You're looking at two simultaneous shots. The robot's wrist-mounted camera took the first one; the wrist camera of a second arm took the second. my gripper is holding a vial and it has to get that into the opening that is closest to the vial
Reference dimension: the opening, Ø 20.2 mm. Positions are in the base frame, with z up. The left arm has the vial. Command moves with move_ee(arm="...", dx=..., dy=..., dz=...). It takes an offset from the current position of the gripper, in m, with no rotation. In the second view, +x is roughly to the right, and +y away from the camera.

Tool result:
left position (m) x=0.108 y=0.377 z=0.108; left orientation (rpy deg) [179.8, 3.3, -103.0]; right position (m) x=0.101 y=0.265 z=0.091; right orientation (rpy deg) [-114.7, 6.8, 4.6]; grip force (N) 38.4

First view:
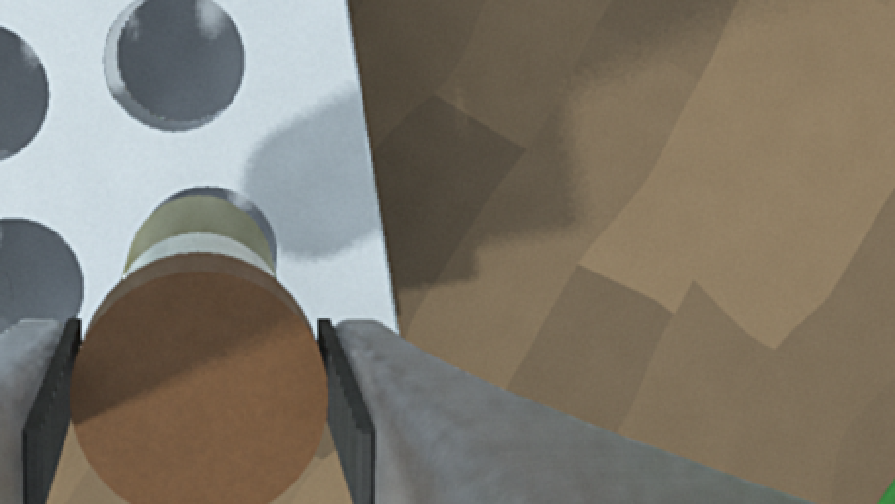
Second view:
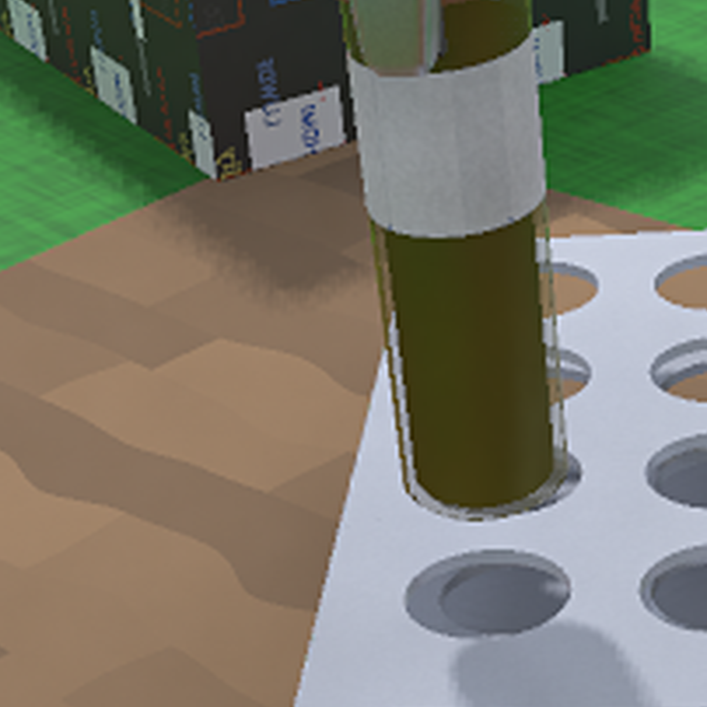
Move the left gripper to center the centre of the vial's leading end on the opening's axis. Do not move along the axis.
move_ee(arm="left", dx=-0.001, dy=0.000, dz=0.000)
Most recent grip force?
38.4 N
